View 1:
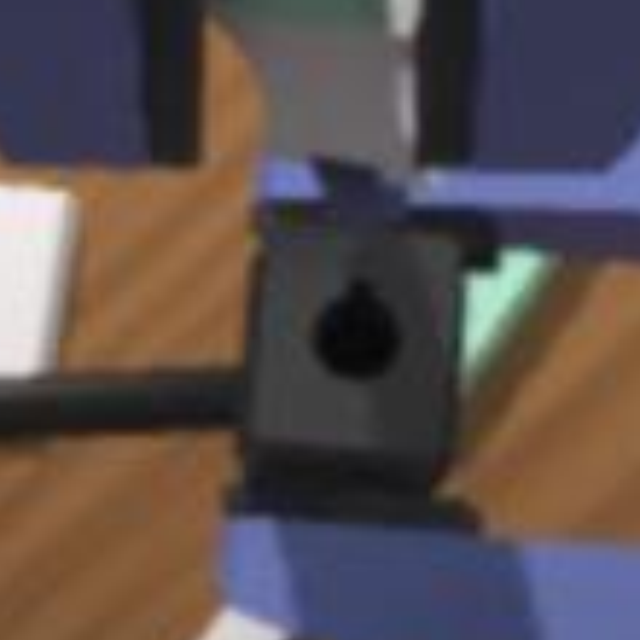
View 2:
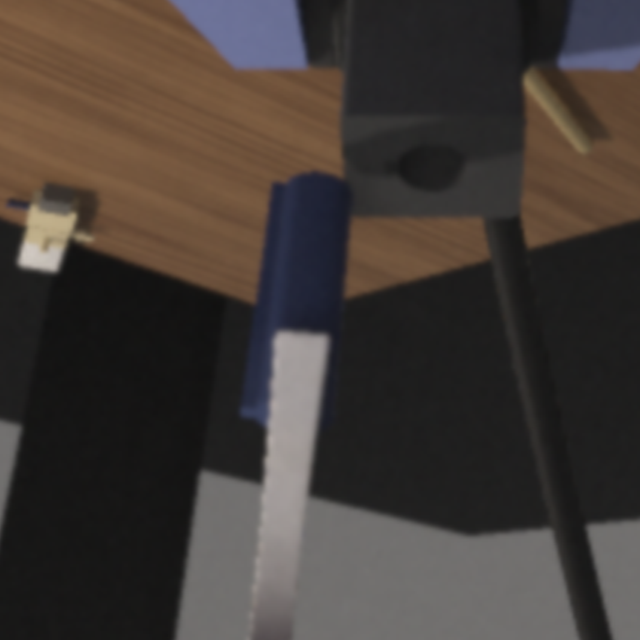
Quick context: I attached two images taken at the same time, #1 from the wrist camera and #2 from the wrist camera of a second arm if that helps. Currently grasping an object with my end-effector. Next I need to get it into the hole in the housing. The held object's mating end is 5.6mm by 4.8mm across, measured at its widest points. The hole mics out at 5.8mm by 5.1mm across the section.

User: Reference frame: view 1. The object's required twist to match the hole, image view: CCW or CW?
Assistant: CCW

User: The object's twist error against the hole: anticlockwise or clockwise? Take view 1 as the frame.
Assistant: The twist error is clockwise.

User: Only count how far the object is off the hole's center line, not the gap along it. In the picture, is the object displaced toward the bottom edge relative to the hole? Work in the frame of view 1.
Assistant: No

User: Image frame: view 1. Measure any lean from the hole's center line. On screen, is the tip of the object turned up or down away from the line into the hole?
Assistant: down

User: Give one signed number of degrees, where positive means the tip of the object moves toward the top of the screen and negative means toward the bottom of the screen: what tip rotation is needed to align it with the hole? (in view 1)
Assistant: 2

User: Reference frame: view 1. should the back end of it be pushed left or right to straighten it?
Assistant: right

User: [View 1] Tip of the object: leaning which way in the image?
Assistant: Right

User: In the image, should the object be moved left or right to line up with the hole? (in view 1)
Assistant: Left
